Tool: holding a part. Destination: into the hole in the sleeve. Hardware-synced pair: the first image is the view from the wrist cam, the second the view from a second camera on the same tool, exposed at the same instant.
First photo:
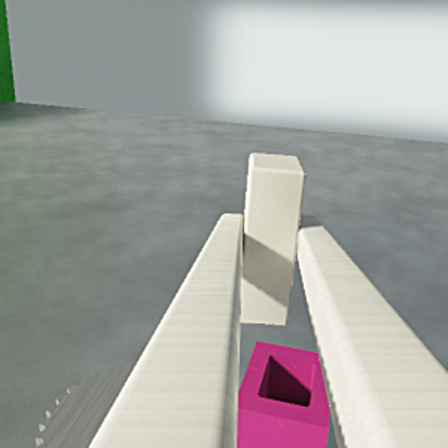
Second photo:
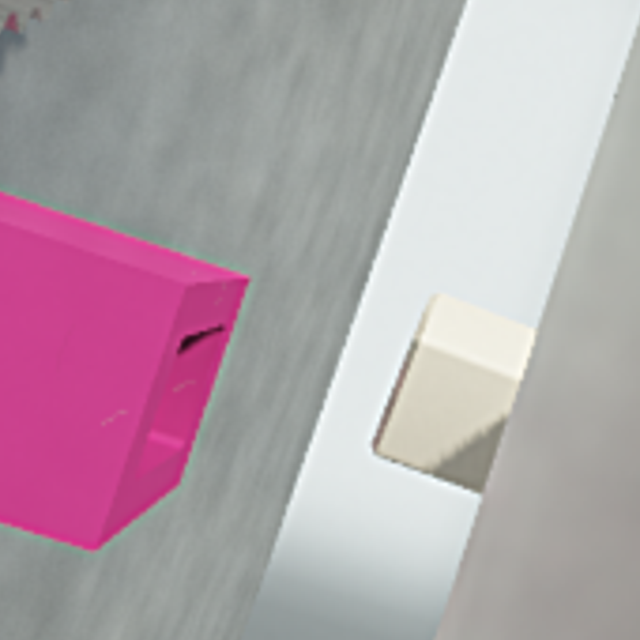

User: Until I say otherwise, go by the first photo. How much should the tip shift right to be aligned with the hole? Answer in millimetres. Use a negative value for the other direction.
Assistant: 9

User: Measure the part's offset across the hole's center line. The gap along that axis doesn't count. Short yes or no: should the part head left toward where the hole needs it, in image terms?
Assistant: No

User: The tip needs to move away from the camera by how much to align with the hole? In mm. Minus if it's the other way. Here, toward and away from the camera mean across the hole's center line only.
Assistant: -5

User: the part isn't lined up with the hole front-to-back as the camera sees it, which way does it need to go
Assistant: forward, toward the camera

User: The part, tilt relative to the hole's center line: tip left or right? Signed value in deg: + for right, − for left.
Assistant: -2

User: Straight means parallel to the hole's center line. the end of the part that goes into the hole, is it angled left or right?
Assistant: left

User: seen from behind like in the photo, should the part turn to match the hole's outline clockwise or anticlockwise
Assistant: clockwise

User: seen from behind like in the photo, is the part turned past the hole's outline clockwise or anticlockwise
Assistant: anticlockwise

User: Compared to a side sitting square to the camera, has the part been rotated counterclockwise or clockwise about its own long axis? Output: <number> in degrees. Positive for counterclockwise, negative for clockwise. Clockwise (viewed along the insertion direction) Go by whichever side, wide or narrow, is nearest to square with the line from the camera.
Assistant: 5

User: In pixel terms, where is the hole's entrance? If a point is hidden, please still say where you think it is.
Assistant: (287, 379)

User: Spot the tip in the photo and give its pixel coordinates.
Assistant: (261, 308)

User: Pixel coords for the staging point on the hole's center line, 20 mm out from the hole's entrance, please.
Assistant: (292, 320)

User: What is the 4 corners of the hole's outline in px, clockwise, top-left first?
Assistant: (269, 354), (315, 363), (309, 407), (256, 396)

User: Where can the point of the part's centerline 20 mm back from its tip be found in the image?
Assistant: (267, 245)

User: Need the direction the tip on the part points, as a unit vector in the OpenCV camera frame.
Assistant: [-0.09, 0.96, 0.28]

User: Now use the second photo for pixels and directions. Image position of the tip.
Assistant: (401, 366)

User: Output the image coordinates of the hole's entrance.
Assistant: (182, 397)

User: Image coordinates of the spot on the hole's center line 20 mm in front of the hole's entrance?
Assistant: (368, 458)

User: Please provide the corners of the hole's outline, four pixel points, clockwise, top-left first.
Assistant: (182, 337), (225, 324), (182, 448), (132, 482)

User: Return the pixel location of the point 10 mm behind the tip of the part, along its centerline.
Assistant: (488, 399)

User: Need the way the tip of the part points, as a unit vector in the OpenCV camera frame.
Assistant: [-0.92, -0.36, -0.11]

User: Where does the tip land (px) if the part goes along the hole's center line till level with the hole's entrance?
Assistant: (220, 305)

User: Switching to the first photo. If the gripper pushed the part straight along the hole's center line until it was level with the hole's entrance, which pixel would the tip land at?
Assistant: (257, 365)

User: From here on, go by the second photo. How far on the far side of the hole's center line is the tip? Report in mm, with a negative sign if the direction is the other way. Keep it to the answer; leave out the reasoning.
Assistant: 2

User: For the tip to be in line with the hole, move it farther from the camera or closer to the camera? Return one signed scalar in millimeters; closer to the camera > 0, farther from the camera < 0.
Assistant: 2

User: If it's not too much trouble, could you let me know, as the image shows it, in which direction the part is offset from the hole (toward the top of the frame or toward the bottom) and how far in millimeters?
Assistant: Toward the top of the frame, 10 mm

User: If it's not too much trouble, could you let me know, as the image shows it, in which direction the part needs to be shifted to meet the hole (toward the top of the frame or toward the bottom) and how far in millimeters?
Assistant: Toward the bottom of the frame, 10 mm
